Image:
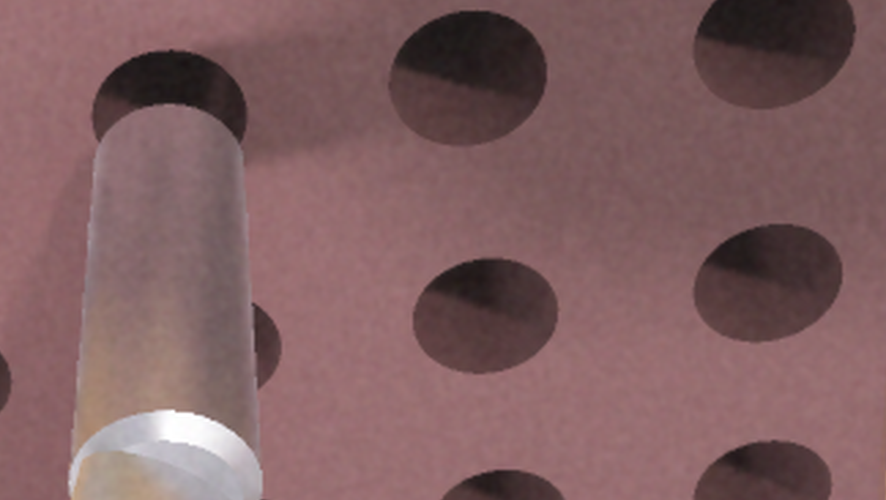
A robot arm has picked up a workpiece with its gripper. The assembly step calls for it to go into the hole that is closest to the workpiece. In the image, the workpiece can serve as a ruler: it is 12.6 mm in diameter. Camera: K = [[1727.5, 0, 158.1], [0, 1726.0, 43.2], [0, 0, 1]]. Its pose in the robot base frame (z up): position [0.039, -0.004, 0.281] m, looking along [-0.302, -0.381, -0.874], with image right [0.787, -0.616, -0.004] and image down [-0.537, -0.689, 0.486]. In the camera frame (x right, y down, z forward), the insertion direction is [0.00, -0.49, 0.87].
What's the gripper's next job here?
It's lined up and straight, so slide it straight in.
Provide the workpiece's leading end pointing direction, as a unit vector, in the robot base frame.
[0.01, 0.00, -1.00]
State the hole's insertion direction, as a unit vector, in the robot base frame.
[0.00, 0.00, -1.00]
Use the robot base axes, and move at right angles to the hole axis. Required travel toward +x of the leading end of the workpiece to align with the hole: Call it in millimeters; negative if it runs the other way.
0.0
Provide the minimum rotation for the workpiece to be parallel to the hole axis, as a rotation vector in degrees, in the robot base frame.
[0, 0, 0]
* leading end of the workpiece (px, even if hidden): (169, 160)
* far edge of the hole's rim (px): (169, 182)
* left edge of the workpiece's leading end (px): (109, 160)
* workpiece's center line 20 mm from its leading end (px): (167, 306)
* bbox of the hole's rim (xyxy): [91, 49, 247, 182]
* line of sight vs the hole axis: 32°
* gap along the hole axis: 6.9 mm
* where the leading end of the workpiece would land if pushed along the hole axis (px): (169, 117)
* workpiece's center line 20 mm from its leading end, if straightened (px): (169, 306)
